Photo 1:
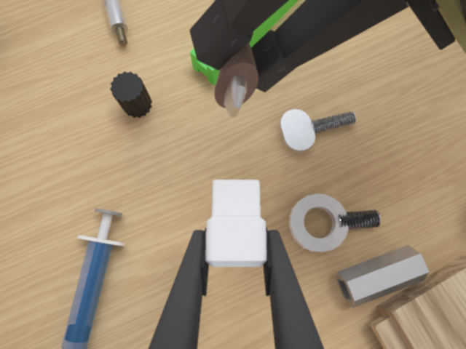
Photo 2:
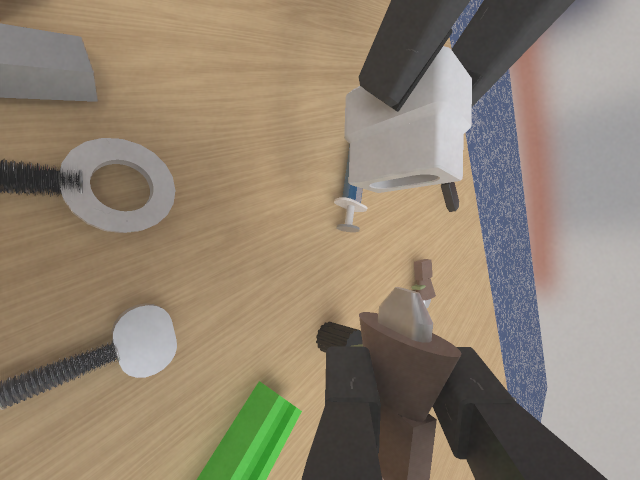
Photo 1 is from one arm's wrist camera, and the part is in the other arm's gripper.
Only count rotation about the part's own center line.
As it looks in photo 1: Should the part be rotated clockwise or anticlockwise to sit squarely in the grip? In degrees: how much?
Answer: 31° clockwise
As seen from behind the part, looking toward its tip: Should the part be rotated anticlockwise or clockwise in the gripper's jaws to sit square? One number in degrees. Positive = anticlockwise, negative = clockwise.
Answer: 31
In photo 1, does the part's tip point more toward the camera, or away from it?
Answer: Toward
